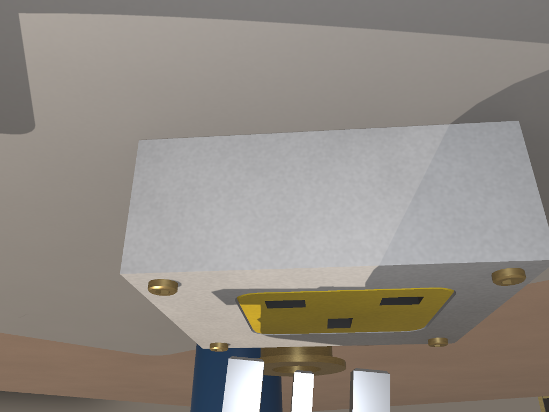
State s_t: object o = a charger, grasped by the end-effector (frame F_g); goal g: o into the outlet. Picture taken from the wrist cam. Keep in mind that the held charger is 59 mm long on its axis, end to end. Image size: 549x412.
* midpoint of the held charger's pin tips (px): [305, 368]
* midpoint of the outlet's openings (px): [340, 315]
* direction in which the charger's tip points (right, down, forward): [0.09, -0.92, 0.39]
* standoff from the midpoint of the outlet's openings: 11 mm
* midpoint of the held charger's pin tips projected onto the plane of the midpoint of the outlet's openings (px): [303, 314]
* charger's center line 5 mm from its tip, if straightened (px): [306, 396]

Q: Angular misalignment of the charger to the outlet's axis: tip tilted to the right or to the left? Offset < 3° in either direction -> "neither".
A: right

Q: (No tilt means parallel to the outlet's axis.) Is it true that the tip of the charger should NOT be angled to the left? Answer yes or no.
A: no

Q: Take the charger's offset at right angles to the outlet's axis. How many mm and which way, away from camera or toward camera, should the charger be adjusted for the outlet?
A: 2 mm away from the camera.

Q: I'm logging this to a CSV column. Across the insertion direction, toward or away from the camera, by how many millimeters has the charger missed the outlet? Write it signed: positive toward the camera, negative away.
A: 2

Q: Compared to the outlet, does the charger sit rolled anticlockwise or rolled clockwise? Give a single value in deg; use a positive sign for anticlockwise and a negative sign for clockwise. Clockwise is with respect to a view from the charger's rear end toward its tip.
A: -4.6

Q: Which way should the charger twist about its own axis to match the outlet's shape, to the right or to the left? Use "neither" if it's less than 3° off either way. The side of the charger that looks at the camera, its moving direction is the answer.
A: left

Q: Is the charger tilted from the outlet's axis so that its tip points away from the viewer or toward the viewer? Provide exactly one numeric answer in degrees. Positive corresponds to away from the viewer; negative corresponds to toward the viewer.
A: -3.0

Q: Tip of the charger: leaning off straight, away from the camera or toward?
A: Toward
